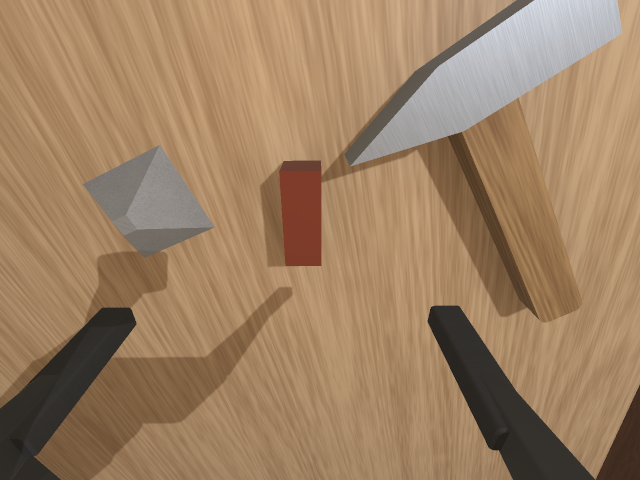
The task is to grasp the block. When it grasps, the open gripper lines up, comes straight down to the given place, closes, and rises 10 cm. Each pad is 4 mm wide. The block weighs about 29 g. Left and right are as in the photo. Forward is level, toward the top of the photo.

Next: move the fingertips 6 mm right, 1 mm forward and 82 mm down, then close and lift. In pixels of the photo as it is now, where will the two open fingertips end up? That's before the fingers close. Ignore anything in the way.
[224, 213] and [388, 213]

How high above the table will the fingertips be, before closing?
23 mm

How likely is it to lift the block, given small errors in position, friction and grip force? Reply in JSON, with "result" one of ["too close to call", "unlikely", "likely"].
{"result": "too close to call"}

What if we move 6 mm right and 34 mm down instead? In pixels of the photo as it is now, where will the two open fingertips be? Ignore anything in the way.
[194, 259] and [414, 258]

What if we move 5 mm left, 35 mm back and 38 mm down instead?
[187, 316] and [378, 315]

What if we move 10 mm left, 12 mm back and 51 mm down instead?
[177, 262] and [367, 261]
